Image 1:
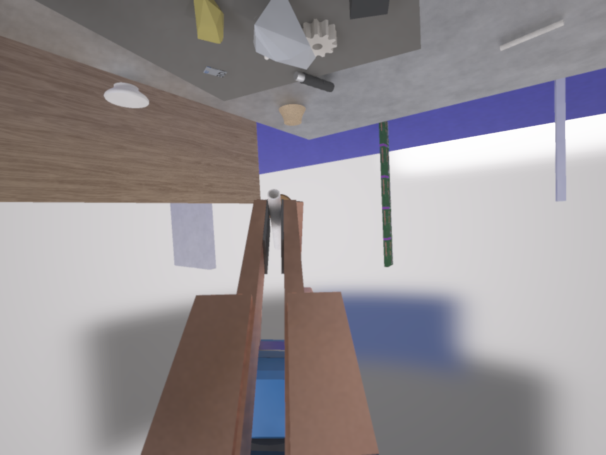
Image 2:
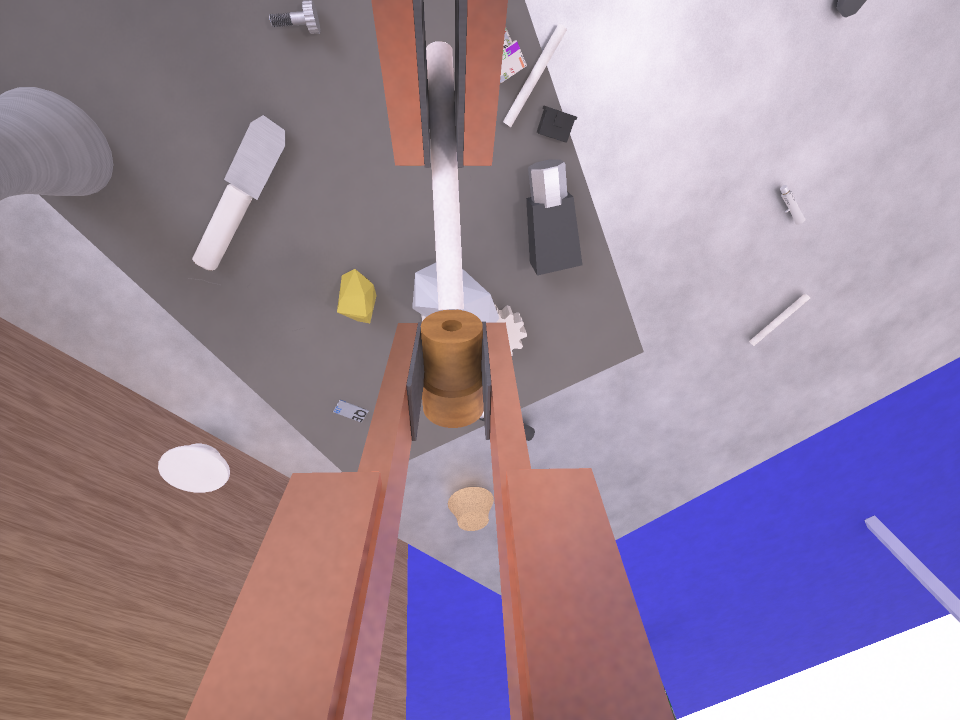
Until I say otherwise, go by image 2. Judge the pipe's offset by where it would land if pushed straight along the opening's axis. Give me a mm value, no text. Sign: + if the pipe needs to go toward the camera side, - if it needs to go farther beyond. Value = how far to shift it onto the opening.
-23.9

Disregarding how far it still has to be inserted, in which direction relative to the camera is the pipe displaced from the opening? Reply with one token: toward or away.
toward

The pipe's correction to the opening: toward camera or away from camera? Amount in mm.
Away from camera, 23.9 mm.

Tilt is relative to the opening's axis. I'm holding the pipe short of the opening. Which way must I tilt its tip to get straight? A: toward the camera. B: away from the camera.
B

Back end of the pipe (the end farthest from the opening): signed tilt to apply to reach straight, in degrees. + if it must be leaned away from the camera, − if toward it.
-34°
